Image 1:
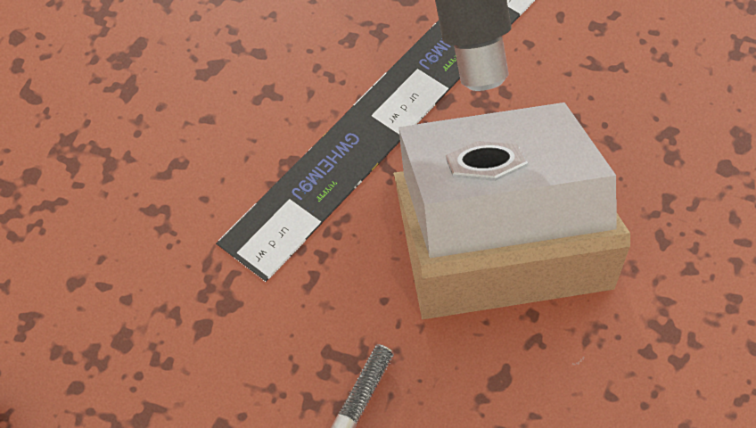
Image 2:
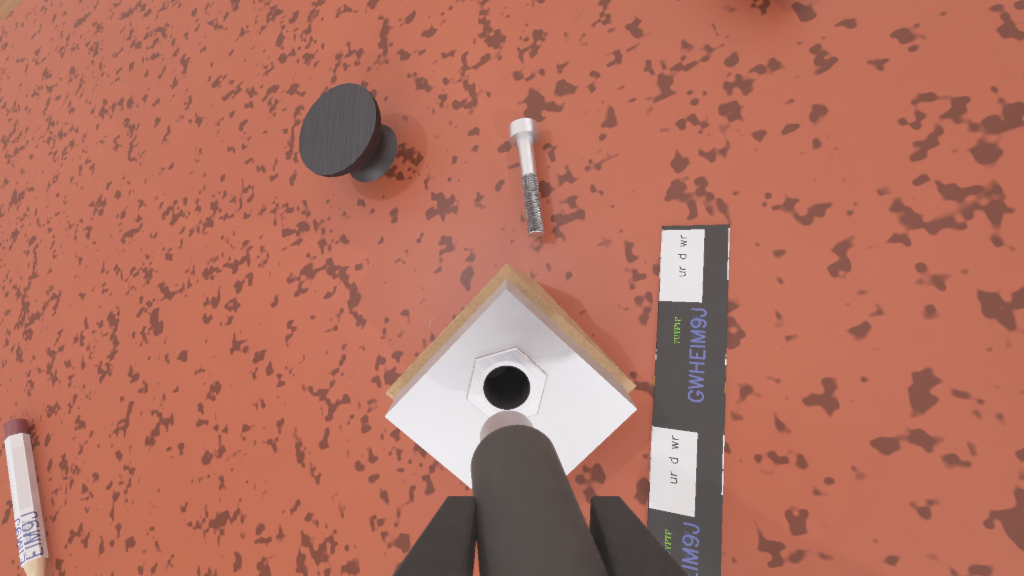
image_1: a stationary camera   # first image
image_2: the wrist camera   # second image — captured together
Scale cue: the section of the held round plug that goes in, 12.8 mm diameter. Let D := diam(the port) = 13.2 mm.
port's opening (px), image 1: [486, 157]
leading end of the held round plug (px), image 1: [485, 84]
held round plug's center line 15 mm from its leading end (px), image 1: [476, 30]
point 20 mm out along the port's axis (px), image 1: [481, 90]
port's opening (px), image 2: [506, 387]
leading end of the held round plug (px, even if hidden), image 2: [506, 431]
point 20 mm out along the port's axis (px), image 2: [505, 421]
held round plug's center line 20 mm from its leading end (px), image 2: [518, 482]
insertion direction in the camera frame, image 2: [0.00, -0.19, 0.98]
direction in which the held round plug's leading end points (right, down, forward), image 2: [-0.13, -0.20, 0.97]
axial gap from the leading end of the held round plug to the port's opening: 21 mm
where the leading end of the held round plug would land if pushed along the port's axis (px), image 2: [507, 395]
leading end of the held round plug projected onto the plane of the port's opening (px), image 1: [490, 154]
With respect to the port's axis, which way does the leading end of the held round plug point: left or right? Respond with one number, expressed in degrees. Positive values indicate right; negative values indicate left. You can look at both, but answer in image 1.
6
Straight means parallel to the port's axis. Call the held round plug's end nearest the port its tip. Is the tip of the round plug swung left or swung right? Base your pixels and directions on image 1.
It's swung right.
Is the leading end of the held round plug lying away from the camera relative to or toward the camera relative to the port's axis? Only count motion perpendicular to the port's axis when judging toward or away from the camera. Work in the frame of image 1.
away
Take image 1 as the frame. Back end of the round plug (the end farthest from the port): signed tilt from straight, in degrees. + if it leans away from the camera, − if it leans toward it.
5°
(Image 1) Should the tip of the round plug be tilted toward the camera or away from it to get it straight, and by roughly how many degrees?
Away from the camera, 5°
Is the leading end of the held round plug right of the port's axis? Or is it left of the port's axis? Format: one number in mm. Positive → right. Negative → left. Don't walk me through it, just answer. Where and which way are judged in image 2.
0
